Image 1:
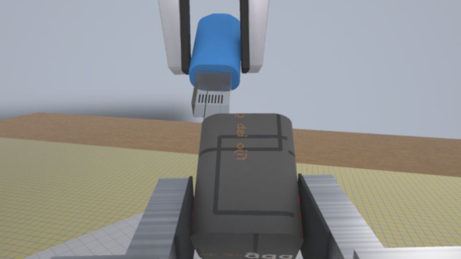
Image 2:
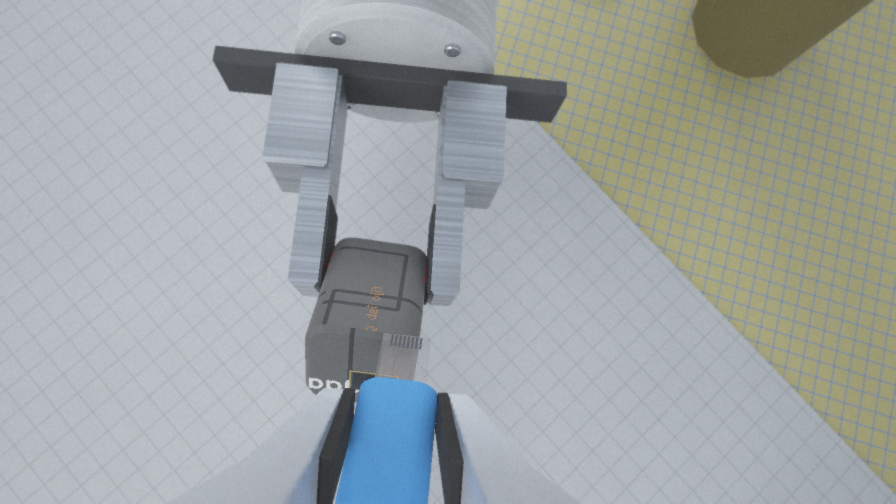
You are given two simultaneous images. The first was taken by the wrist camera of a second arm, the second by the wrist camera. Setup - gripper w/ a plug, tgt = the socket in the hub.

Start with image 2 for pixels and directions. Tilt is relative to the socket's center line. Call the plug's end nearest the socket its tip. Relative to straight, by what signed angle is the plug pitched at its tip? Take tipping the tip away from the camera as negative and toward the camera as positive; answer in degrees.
+3°
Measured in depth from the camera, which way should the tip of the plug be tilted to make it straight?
Away from the camera
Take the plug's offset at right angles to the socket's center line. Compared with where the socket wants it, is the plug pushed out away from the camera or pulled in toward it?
Pulled in
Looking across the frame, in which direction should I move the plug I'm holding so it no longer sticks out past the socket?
To the left.
